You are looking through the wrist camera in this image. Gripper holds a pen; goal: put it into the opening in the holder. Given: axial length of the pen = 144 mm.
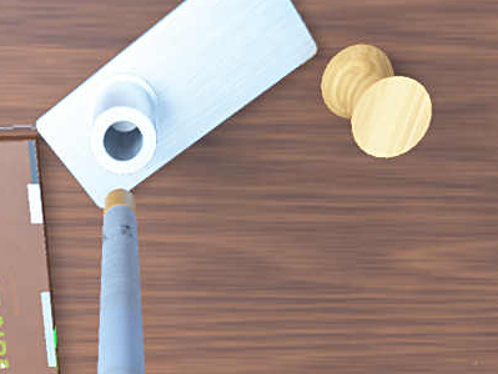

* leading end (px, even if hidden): [120, 202]
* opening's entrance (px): [123, 141]
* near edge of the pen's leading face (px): [120, 190]
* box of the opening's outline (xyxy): [103, 121, 143, 161]
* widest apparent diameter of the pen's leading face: 25 px
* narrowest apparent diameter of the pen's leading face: 24 px
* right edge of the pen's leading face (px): [132, 203]
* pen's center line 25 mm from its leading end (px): [120, 236]
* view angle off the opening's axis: 16°
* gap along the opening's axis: 47 mm
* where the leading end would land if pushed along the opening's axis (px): [122, 153]
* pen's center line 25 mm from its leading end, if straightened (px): [118, 236]

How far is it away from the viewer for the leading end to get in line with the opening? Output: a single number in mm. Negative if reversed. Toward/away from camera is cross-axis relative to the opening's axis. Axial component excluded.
-4

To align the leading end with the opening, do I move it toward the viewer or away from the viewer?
toward
